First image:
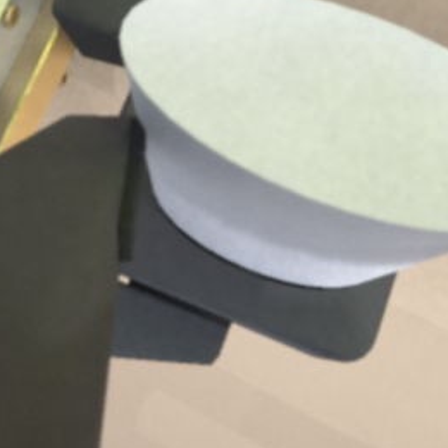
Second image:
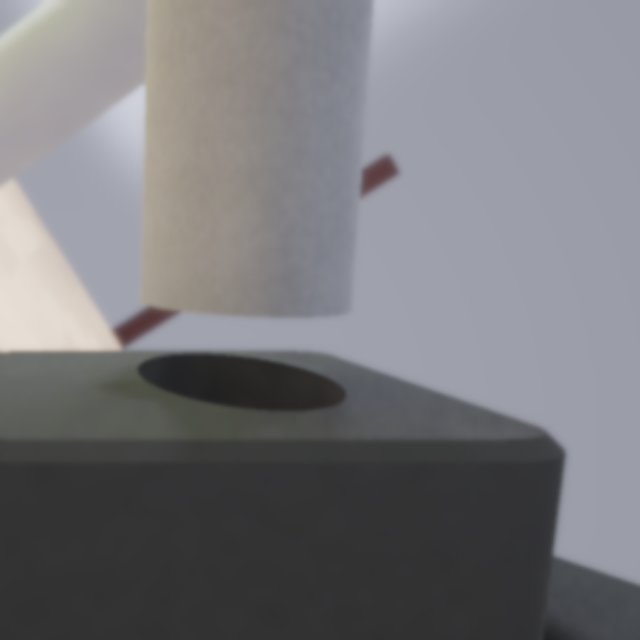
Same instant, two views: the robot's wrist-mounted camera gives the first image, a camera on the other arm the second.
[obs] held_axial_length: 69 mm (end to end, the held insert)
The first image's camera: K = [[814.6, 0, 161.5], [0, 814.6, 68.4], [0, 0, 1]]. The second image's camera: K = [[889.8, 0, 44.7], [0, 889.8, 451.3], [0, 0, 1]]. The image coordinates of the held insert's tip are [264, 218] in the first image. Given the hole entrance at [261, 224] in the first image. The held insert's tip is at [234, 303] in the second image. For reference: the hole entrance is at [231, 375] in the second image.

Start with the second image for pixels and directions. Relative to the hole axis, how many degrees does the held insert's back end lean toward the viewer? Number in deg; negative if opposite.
0
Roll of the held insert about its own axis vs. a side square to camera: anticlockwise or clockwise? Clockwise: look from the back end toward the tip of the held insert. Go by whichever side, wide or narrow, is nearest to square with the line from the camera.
anticlockwise
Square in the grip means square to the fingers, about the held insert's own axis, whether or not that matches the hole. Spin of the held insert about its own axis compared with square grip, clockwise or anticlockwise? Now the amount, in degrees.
clockwise, 21°
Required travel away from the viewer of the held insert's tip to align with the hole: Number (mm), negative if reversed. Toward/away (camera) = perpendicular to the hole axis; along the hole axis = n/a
0
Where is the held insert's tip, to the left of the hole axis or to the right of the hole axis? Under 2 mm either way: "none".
none
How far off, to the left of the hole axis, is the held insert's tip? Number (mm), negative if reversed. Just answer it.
0
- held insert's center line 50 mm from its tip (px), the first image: [307, 152]
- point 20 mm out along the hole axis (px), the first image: [273, 206]
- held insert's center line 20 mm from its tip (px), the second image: [245, 68]
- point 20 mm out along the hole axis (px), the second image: [241, 149]
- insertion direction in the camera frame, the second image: [0.00, 0.98, 0.21]
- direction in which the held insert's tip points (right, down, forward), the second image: [0.00, 0.98, 0.22]
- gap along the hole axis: 7 mm
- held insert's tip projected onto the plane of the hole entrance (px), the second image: [231, 375]
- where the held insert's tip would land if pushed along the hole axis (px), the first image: [261, 224]
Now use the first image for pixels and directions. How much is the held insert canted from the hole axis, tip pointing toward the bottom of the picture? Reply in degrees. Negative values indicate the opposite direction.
0
